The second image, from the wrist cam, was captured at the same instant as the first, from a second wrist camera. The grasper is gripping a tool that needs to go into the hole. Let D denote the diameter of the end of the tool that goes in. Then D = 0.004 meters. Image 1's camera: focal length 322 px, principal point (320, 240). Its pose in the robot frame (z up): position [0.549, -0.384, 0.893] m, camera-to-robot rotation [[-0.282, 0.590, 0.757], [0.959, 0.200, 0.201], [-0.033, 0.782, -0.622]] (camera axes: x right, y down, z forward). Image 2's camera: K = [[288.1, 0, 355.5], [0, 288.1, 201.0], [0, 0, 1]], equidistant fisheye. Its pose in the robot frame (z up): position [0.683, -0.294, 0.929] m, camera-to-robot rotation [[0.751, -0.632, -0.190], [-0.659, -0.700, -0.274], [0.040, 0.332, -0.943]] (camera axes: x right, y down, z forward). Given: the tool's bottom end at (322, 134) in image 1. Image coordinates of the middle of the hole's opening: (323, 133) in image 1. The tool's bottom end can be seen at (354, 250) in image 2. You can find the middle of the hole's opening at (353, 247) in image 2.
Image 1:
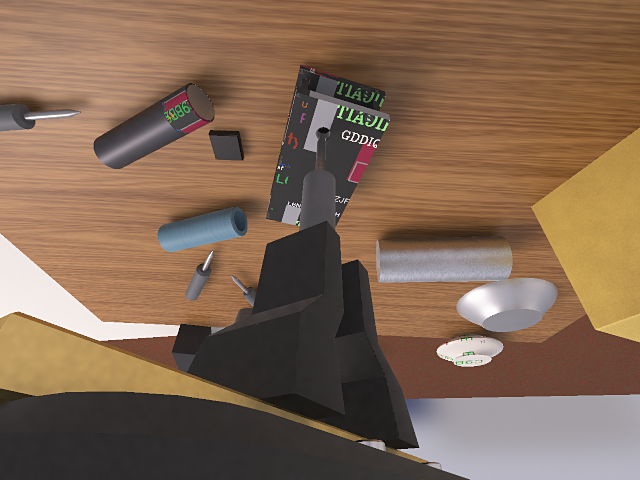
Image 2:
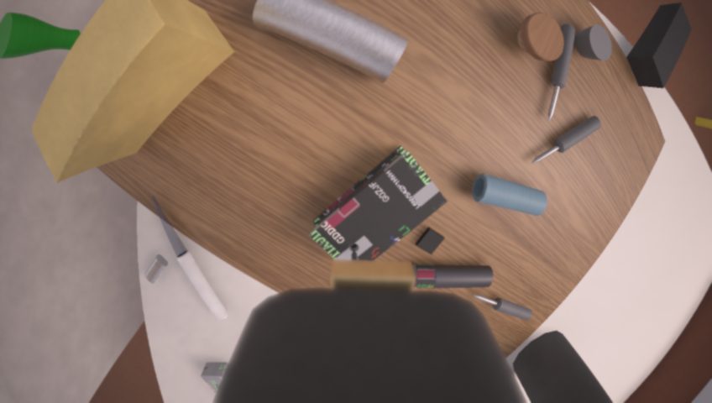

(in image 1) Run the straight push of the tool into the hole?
Yes. It's lined up and straight, so slide it straight in.

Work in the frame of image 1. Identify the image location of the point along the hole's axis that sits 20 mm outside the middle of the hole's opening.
(322, 162)

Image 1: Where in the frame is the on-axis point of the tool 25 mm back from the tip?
(320, 172)

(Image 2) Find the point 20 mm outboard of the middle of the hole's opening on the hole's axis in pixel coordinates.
(354, 264)

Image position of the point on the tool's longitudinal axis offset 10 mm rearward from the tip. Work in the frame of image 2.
(354, 258)

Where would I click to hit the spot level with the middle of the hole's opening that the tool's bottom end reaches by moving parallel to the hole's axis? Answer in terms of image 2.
(353, 248)

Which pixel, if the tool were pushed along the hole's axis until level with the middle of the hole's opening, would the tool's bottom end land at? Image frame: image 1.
(322, 132)
